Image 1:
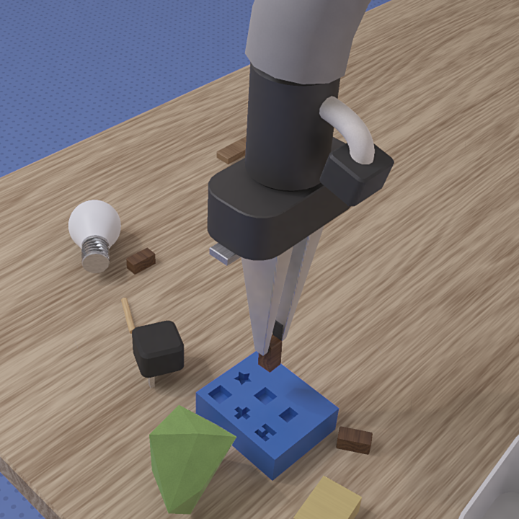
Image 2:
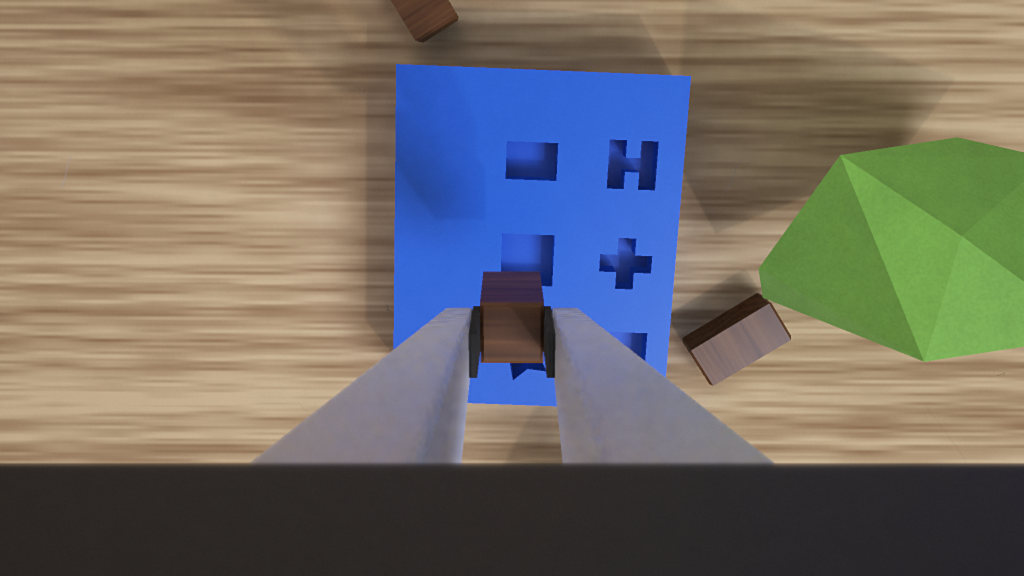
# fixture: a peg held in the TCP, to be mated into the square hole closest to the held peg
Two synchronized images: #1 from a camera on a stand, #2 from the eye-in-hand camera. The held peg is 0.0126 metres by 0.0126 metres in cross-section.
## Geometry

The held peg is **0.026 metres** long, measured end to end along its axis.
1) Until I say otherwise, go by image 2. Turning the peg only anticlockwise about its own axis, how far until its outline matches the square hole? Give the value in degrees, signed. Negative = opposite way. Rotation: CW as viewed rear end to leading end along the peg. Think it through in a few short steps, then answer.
Across its leading end, its midline runs from [486, 297] to [536, 297]
Matched to the square hole, that would run from [486, 296] to [536, 298]
So it's rolled about 2° anticlockwise
Final answer: -2
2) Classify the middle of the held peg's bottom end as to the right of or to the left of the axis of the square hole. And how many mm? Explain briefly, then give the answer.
Leading end at [511, 297], square hole at [527, 260]
Gap along the axis ≈ 31.5 mm
Pushed straight in, it lands at [511, 268]
Its miss has a component of 15.8 px to the left
Scale that way ≈ 3.86 px/mm
Offset = 15.8 / 3.86 = 4.1 mm
Final answer: left, 4.1 mm
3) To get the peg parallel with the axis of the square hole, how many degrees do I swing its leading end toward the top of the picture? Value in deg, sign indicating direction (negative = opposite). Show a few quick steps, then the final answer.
Leading end at [511, 297]
20 mm back along its center line: [511, 324]
If it were straight, that would be at [511, 321]
The difference has a component of 2.7 px toward the bottom of the picture
At about 4.74 px/mm, that's 2.7 / 4.74 = 0.6 mm
Its rear end leans asin(0.6 / 20) = 2° that way, so its leading end points toward the top of the picture
Final answer: -2
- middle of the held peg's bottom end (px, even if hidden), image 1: [269, 364]
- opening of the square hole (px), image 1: [265, 396]
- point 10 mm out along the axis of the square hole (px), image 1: [266, 387]
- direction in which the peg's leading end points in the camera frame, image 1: [-0.03, 0.77, 0.63]
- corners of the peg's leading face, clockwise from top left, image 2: [486, 273], [536, 273], [536, 321], [486, 321]
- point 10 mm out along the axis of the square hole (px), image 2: [528, 268]
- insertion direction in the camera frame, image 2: [0.00, -0.23, 0.97]
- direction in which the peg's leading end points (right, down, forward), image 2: [-0.01, -0.26, 0.97]
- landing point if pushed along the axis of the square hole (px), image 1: [266, 391]
